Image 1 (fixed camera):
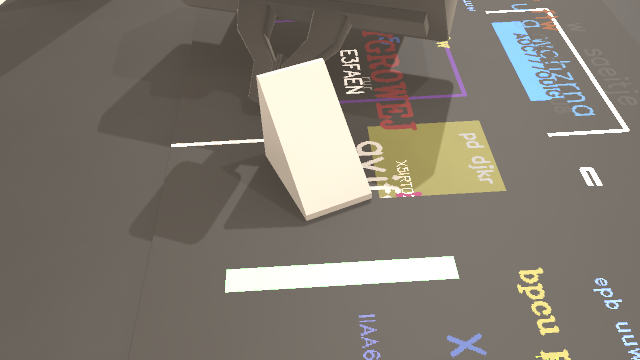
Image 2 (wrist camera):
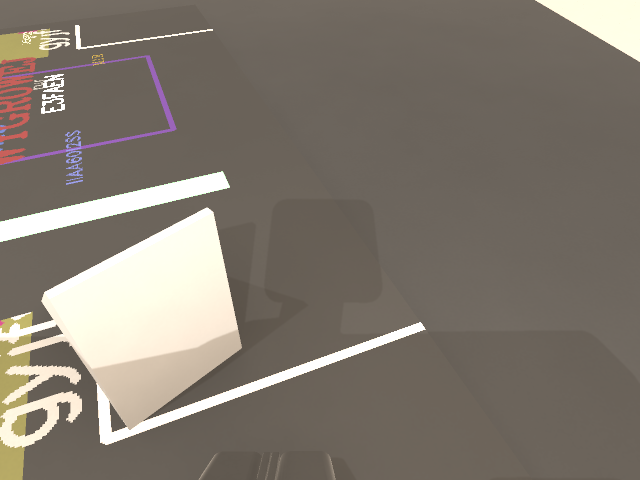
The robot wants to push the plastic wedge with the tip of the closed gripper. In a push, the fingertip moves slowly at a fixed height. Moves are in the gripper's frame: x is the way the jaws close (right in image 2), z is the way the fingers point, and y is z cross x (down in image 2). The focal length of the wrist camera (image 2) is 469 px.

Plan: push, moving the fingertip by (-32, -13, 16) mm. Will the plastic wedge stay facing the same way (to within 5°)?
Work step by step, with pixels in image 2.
The push goes from (271, 476) to (132, 379).
In image 2, it goes mostly left.
The center of mass is at (136, 304). Projected to the push's height, it's at (147, 330).
The push's line passes below the center of mass.
Pushing left, below the center of mass, turns it clockwise.
Answer: No.
